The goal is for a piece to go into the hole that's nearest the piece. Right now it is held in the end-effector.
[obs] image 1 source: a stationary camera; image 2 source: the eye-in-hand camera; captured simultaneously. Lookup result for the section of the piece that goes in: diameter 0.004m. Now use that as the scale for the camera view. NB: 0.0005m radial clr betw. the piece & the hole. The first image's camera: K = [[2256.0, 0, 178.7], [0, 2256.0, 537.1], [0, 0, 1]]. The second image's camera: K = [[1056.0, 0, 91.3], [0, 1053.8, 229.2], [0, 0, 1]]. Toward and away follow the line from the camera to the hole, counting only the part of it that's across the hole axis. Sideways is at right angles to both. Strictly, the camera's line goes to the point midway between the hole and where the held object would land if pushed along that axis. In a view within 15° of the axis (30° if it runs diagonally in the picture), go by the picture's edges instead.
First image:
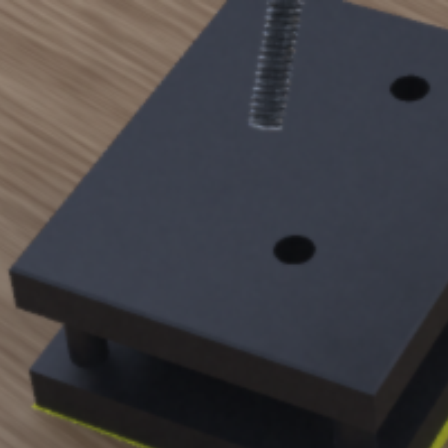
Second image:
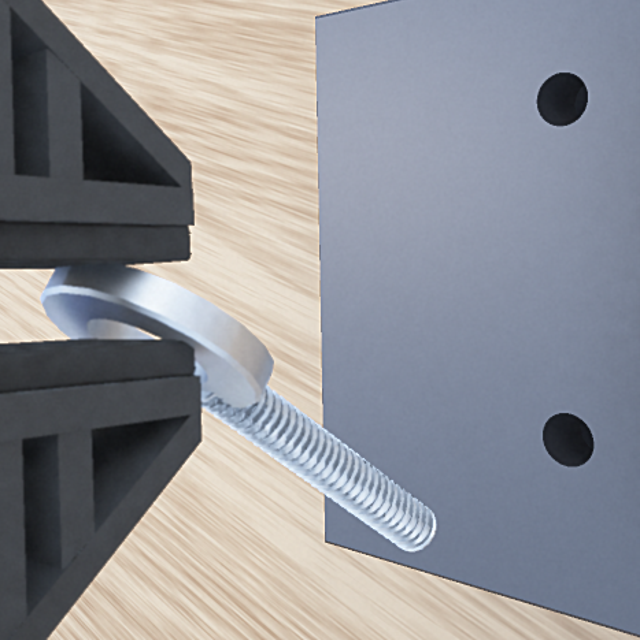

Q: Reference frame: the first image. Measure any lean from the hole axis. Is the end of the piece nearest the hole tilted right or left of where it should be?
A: left
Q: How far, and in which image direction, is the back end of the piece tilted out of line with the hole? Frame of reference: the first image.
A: 13° to the right
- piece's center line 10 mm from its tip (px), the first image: (280, 34)
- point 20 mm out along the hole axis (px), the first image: (285, 118)
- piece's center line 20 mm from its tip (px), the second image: (254, 410)
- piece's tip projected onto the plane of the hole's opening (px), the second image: (565, 483)
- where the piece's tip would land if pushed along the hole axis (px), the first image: (275, 271)
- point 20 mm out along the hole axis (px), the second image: (432, 474)
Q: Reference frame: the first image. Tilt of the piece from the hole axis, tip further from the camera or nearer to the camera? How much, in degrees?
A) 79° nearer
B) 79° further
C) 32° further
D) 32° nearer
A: D
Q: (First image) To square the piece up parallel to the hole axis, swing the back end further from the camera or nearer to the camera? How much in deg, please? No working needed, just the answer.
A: nearer, 32°
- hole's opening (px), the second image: (567, 439)
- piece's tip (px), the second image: (416, 529)
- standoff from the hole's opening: 21.8 mm
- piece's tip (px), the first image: (264, 127)
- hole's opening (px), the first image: (294, 249)
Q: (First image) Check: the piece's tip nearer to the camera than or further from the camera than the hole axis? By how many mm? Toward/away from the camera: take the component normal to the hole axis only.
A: nearer, 3.4 mm
